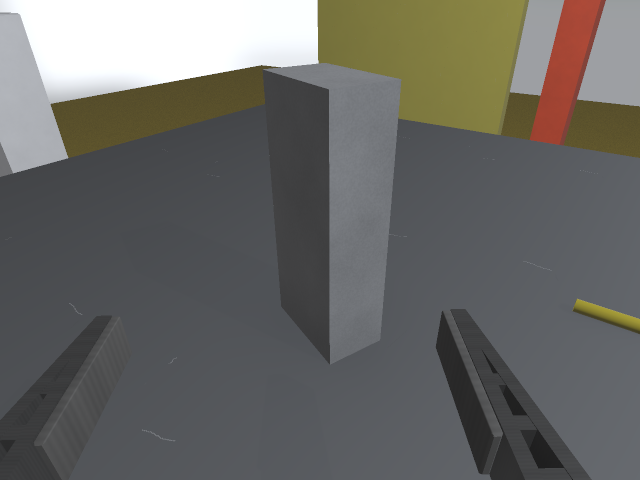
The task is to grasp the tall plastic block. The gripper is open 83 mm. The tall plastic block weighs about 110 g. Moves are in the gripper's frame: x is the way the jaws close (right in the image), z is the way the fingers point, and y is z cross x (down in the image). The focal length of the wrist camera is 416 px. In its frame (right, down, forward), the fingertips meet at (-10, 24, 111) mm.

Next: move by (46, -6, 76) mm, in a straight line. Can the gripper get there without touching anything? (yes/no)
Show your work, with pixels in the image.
Path of the gripper's tip: (282, 331) to (403, 191)
Height above the table: 54 mm to 60 mm
After 77 mm, a finger hits the tall plastic block at (286, 191).
Answer: no
